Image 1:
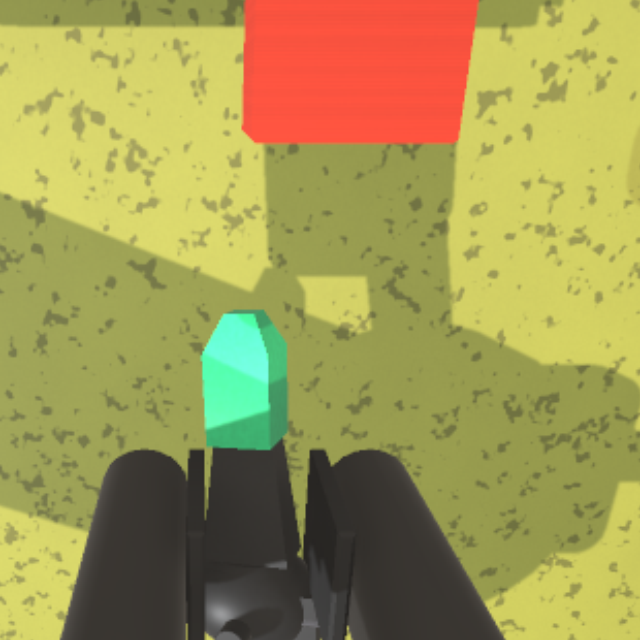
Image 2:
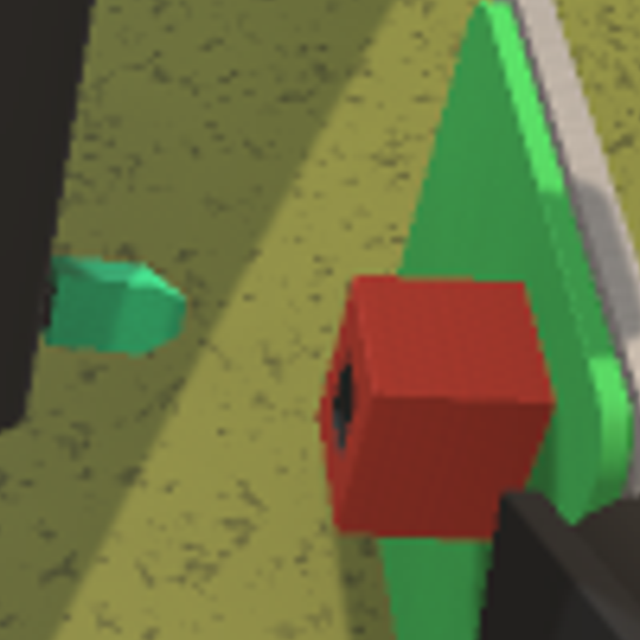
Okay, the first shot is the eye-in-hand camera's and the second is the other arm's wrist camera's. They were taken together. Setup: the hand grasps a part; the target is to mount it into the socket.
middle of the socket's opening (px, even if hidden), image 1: [338, 137]
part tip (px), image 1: [243, 311]
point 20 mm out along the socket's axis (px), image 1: [325, 308]
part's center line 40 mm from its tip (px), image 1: [253, 594]
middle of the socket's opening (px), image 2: [343, 404]
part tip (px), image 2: [180, 313]
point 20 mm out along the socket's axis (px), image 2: [176, 396]
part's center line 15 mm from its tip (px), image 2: [60, 301]
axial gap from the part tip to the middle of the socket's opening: 20 mm
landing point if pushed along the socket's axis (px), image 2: [340, 321]
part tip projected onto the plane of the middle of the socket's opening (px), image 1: [248, 139]
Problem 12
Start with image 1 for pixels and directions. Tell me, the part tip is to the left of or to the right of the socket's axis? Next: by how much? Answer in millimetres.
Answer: left, 10 mm
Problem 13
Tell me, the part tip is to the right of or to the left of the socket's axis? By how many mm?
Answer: left, 10 mm
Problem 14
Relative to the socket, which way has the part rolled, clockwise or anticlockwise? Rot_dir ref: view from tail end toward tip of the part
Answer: anticlockwise
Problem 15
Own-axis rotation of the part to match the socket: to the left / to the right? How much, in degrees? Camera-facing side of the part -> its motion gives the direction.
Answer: right, 21°
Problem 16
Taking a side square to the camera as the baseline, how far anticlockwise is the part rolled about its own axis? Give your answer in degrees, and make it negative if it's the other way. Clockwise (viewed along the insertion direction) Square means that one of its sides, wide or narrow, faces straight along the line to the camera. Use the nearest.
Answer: 19
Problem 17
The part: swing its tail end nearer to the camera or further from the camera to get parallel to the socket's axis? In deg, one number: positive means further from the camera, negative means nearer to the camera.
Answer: 6
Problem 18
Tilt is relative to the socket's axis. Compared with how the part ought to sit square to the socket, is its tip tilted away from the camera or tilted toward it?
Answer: Away from the camera
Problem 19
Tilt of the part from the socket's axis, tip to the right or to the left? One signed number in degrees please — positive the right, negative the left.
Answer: -4
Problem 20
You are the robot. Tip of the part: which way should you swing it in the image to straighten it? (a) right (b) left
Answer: a
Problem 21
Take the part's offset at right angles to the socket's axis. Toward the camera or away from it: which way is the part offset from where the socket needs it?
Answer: Toward
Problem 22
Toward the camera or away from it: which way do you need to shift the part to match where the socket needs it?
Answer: Away
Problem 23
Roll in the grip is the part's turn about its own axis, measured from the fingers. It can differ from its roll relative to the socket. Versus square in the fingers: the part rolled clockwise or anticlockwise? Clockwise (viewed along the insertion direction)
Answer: anticlockwise
